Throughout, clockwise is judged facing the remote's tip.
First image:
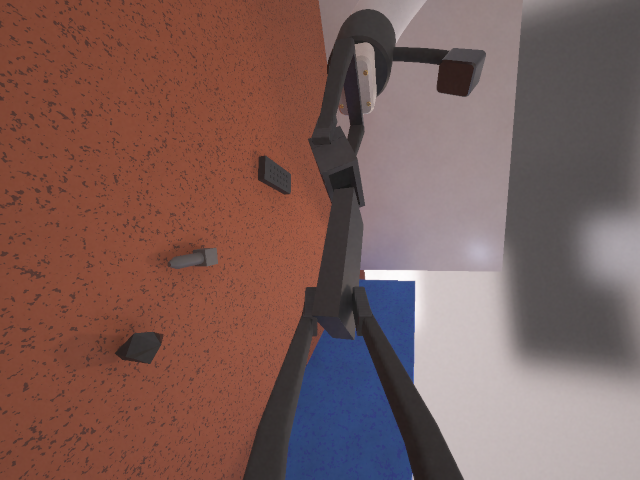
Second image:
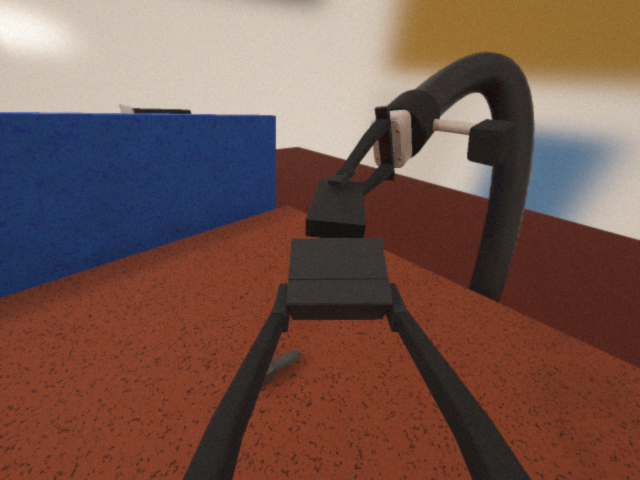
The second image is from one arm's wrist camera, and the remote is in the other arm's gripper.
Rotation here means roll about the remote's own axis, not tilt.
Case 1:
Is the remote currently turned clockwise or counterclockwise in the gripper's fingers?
clockwise

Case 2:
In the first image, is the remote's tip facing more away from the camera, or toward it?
away

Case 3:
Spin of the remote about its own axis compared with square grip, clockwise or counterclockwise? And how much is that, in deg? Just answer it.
17.0 deg clockwise
